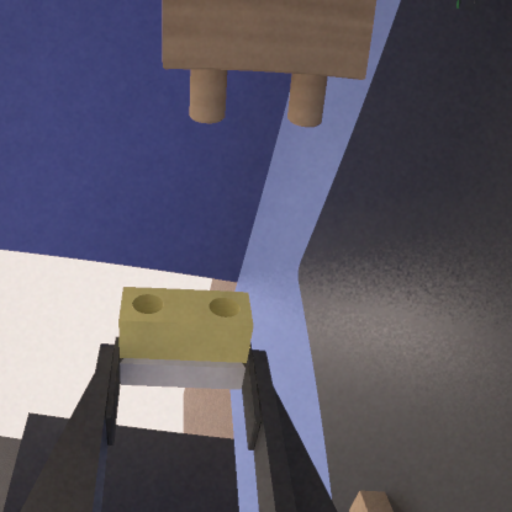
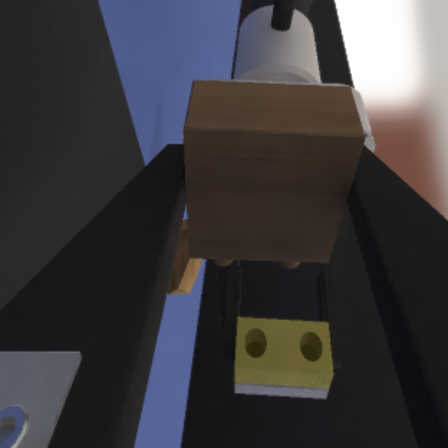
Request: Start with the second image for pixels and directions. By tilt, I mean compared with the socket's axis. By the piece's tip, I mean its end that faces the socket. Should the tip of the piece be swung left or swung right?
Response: It should be swung right.

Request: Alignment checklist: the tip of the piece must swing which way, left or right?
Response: right

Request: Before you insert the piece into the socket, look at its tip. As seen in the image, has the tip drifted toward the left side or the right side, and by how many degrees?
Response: The left side, 2.3 degrees

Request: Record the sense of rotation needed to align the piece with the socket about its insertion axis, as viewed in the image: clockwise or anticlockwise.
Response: clockwise

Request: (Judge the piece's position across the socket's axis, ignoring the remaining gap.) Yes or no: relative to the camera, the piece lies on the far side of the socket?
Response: Yes

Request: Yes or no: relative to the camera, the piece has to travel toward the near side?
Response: Yes

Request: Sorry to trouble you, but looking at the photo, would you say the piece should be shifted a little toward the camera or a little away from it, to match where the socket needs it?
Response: toward

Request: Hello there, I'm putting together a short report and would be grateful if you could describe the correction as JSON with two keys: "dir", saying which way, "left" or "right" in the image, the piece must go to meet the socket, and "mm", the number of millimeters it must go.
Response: {"dir": "right", "mm": 10.6}

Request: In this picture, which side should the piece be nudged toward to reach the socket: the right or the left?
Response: It should be nudged toward the right.
